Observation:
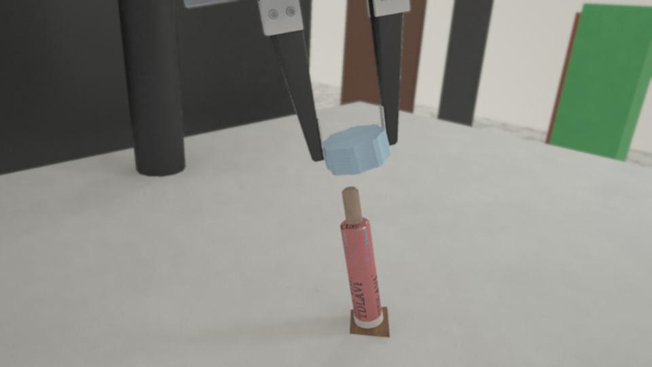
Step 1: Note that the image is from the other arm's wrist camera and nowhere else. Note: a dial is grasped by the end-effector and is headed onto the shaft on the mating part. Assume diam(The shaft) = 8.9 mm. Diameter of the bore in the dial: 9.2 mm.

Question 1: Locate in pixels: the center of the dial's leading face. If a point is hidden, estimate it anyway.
[359, 161]

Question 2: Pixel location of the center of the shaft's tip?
[349, 188]

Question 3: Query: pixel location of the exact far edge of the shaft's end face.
[349, 186]

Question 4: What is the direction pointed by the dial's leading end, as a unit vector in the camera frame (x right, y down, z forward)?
[0.27, 0.89, 0.37]

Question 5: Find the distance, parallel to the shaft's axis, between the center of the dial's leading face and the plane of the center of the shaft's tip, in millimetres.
11 mm

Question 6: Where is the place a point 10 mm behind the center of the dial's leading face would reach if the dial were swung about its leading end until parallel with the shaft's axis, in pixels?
[356, 143]

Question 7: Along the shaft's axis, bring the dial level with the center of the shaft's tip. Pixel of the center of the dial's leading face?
[361, 180]

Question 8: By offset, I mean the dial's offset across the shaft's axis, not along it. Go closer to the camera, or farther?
Closer.

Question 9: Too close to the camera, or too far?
Too far.

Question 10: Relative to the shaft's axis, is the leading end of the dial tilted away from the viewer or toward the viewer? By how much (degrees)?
1.4° away

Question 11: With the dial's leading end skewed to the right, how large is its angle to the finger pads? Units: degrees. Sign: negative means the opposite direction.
6.9

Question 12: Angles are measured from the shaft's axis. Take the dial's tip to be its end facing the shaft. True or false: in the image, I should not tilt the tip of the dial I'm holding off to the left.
False

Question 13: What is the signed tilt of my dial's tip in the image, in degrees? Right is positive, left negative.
6.7°

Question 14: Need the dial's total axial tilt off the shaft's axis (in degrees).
6.8
